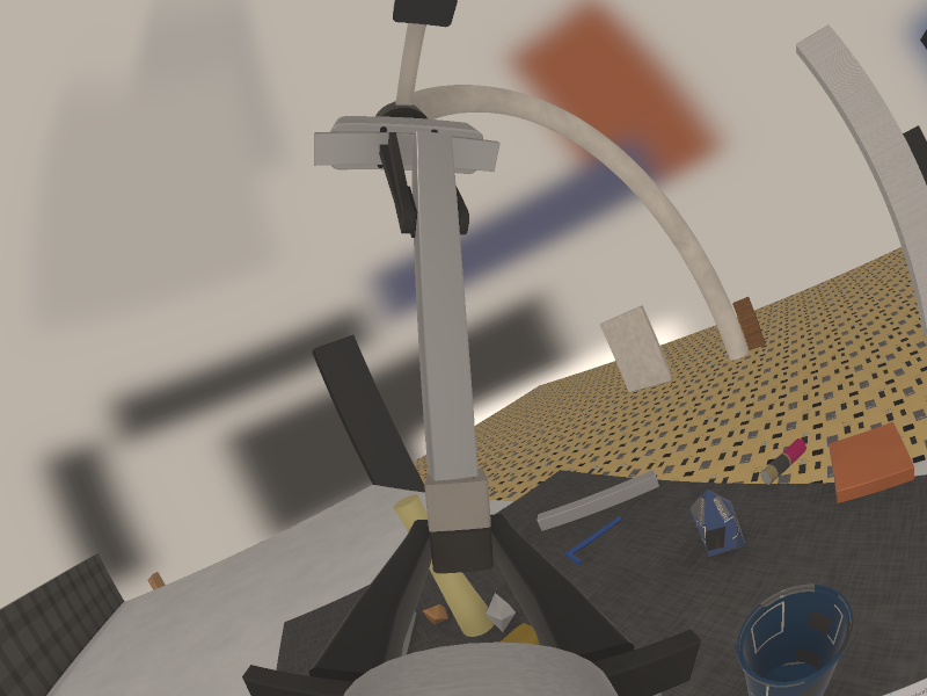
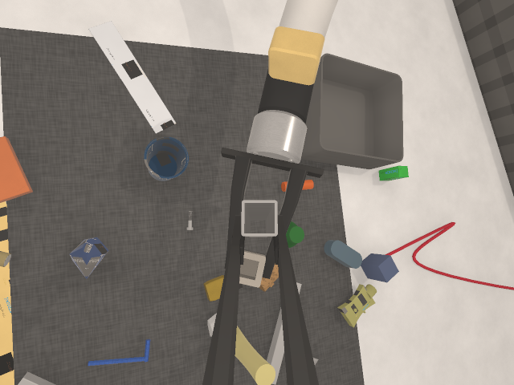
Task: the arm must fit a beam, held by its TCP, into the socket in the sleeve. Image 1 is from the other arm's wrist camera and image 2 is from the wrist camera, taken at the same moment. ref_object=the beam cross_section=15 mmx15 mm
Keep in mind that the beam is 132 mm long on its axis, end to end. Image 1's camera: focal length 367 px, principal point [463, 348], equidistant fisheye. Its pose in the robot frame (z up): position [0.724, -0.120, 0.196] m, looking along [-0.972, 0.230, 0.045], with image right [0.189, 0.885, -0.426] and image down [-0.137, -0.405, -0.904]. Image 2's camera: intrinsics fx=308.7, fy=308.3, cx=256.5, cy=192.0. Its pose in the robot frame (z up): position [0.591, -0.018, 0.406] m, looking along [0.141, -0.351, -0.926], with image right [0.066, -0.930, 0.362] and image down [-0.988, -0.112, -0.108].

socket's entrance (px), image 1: [455, 476]
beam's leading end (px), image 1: [452, 474]
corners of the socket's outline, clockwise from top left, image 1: [438, 473], [472, 471], [474, 478], [437, 481]
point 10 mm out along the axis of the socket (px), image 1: [454, 454]
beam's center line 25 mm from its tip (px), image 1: [446, 403]
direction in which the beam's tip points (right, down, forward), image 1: [0.07, 0.99, -0.12]
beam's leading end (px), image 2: [258, 227]
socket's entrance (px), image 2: [247, 268]
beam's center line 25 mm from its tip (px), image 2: [258, 226]
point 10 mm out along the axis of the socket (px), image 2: [247, 270]
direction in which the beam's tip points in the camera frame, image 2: [0.00, 0.14, 0.99]
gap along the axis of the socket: 8.7 mm
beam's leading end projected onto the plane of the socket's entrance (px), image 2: [258, 228]
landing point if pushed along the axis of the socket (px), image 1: [454, 498]

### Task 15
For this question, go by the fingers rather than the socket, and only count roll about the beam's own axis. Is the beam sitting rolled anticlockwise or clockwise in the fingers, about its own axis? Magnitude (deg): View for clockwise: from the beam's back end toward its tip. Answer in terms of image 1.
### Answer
0°

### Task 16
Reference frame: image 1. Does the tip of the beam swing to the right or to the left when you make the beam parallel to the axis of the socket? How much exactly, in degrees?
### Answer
0°

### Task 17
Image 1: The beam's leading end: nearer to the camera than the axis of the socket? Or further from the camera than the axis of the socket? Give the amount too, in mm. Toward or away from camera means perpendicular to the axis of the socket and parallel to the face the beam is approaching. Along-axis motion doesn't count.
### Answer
35.4 mm nearer

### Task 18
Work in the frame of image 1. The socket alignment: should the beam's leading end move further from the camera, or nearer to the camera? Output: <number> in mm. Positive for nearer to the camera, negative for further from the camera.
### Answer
-35.4

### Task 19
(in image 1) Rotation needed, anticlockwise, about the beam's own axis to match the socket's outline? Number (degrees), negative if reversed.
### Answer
-13

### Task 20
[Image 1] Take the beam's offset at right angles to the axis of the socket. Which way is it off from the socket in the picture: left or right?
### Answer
Left

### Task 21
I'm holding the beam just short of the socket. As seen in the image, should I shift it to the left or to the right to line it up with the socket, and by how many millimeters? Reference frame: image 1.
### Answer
To the right, 1.3 mm

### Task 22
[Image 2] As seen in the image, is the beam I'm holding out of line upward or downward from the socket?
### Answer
upward

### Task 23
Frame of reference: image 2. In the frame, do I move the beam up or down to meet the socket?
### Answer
down
